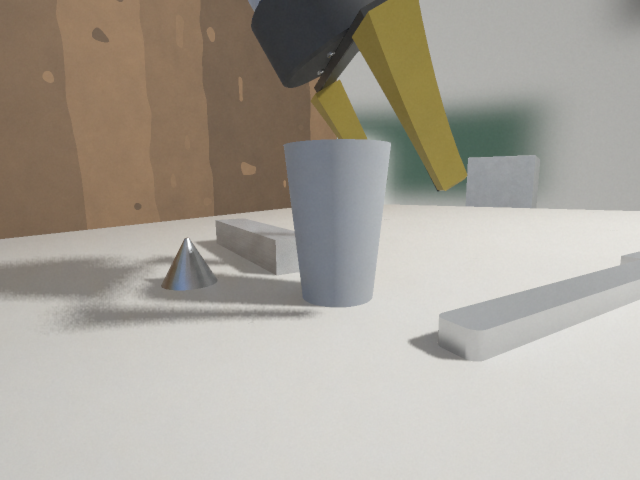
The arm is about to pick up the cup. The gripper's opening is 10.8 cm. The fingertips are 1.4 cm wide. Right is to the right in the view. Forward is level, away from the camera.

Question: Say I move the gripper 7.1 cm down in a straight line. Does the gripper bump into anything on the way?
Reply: Yes.
